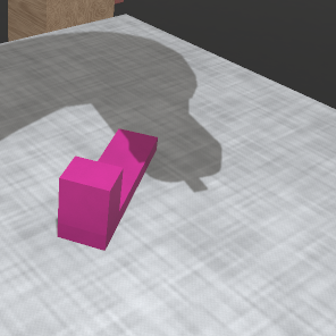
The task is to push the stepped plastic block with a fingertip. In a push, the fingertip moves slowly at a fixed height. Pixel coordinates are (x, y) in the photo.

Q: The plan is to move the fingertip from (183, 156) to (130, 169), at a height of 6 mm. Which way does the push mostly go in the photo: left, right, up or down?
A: left

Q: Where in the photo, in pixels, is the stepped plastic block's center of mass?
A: (105, 186)

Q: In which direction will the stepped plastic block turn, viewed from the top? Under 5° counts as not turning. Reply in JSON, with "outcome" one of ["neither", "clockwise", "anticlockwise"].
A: {"outcome": "anticlockwise"}
